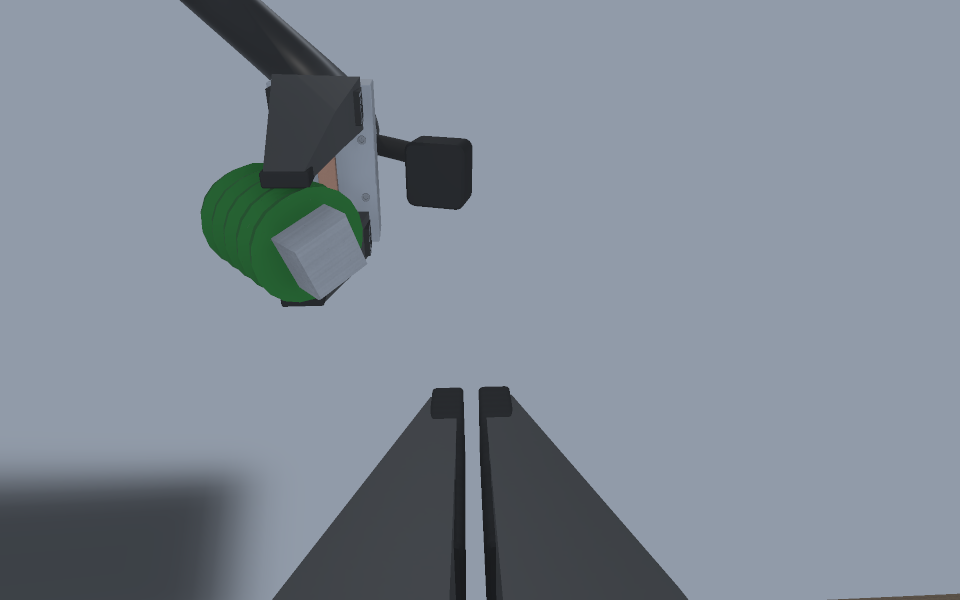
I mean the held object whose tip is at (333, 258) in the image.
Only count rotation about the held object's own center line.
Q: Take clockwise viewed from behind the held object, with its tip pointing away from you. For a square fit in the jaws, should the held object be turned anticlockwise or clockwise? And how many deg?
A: anticlockwise, 19°

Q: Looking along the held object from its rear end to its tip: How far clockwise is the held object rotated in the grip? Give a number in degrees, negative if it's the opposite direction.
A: 19
